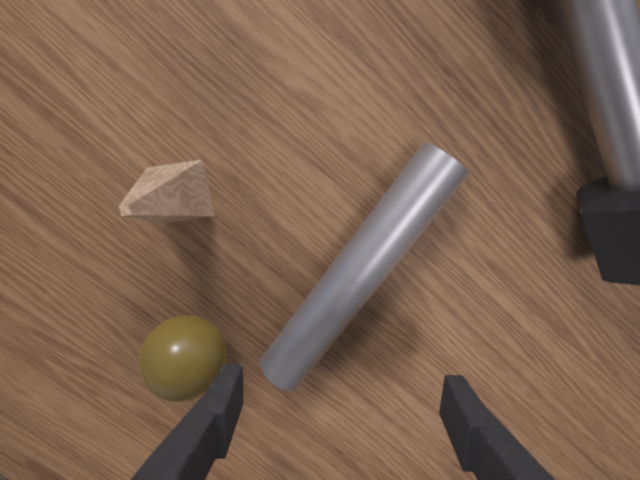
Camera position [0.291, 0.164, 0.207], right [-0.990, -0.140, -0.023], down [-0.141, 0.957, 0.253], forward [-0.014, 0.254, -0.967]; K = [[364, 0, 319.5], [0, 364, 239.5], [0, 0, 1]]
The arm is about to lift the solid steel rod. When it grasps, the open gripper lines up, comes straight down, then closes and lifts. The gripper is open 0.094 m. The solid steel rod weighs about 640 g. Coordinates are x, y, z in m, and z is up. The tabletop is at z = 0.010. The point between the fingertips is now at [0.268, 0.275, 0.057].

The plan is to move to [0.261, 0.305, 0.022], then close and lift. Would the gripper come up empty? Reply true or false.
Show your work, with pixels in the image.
Open fingertips: [264, 390] and [423, 398]
Their height above the table: 0.012 m
Way in: clear.
The fingers overlap it by 0.011 m from their tips.
They only catch its edge, so the first finger pushes it aside.
Answer: true

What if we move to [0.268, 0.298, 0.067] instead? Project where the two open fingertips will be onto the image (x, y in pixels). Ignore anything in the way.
[234, 438] and [436, 449]

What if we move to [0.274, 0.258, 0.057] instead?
[234, 352] and [436, 362]

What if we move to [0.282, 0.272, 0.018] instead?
[235, 333] and [398, 341]

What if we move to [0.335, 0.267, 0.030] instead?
[133, 322] and [307, 330]

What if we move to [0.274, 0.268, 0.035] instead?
[242, 344] and [420, 353]

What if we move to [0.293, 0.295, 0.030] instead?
[206, 378] and [374, 386]

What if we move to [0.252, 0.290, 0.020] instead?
[282, 369] and [443, 377]
